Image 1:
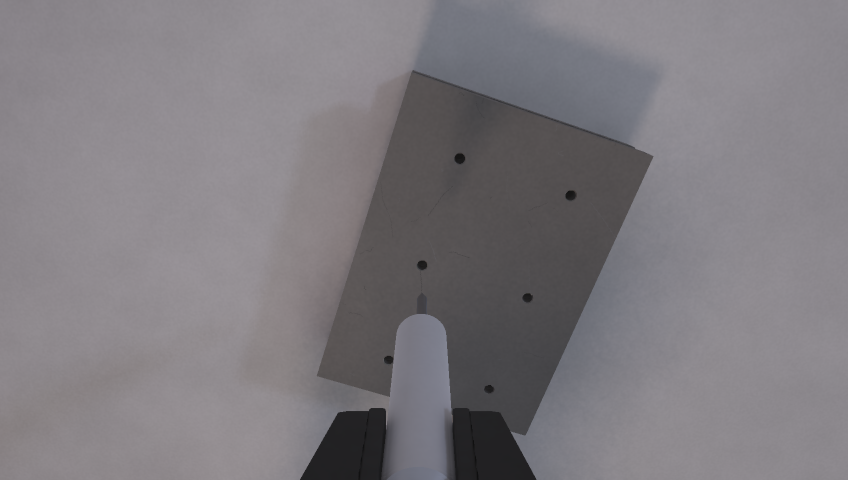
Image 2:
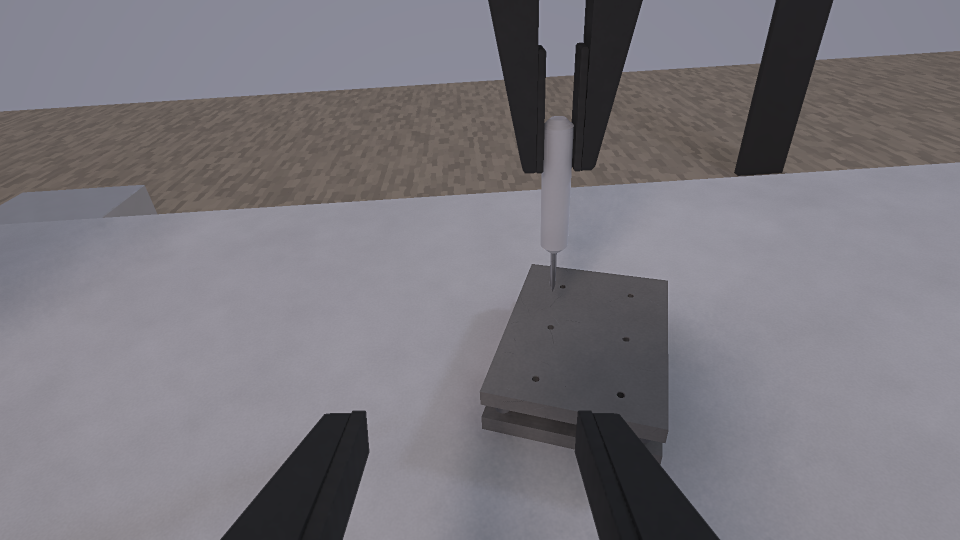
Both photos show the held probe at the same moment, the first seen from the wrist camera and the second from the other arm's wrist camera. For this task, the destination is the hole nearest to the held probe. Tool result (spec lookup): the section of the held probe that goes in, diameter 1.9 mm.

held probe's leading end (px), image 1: (422,293)
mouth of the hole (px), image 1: (422,265)
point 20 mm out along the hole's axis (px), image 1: (421,303)
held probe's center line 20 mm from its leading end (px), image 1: (421,342)
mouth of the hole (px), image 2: (550,327)
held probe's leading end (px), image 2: (552,291)
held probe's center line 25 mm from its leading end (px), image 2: (554,223)
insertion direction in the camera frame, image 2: [0.05, 0.84, 0.54]
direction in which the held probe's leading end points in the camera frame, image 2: [0.05, 0.84, 0.54]
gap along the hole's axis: 0.015 m
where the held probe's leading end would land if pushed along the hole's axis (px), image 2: (551,327)
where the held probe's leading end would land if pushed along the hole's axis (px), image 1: (422,266)
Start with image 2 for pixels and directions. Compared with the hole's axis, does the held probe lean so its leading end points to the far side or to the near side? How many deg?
0 degrees
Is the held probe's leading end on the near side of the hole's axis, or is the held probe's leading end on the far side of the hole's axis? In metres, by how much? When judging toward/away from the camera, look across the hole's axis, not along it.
0.000 m
